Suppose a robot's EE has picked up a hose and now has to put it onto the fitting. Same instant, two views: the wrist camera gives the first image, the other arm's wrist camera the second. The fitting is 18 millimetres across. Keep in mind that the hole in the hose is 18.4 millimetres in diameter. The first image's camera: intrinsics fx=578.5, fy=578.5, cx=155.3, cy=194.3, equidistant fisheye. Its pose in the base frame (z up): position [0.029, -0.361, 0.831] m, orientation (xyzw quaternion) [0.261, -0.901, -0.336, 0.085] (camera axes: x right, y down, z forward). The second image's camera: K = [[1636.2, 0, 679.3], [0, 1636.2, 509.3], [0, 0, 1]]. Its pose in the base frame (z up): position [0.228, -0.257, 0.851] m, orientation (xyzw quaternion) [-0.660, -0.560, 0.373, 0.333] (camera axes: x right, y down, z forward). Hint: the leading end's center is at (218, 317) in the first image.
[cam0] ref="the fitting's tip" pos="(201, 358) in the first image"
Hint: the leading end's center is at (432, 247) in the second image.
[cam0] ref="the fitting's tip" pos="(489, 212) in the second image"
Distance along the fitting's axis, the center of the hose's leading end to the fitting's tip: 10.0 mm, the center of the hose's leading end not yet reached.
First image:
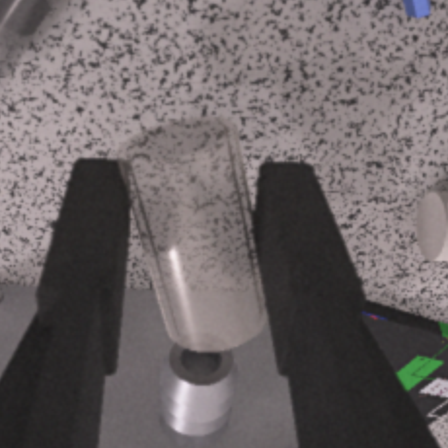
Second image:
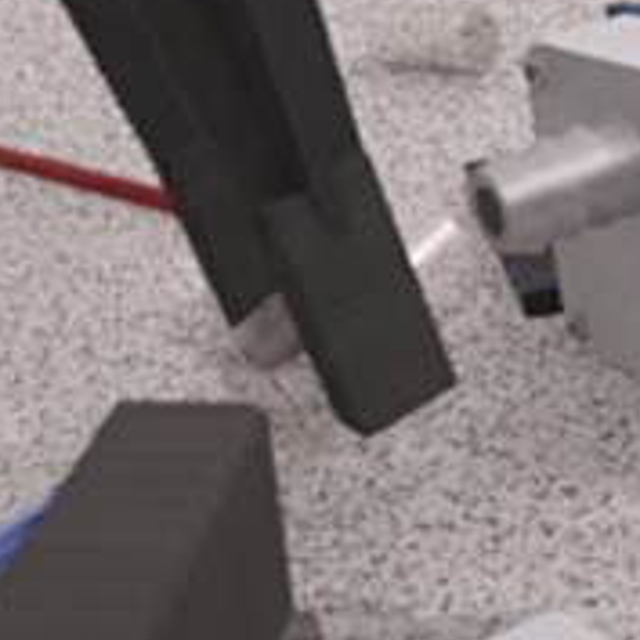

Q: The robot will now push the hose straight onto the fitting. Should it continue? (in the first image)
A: No. Swing the hose's rear end 16 degrees right and 13 degrees closer to the camera, pivoting on its leading end. Move the hose 2 mm left and 4 mm closer to the camera. Then push it straight on.
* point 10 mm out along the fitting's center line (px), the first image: (204, 331)
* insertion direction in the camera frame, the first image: [0.00, 0.76, 0.65]
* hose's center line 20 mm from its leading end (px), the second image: (351, 321)
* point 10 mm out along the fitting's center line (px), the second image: (437, 231)
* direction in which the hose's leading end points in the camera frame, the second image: [0.56, -0.67, 0.49]
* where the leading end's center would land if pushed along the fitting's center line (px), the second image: (483, 228)
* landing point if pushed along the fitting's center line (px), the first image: (214, 345)

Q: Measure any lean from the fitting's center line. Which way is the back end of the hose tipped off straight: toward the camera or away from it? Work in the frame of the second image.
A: The back end is tipped toward the camera.

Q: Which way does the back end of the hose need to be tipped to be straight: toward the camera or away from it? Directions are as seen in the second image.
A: The back end needs to be tipped away from the camera.
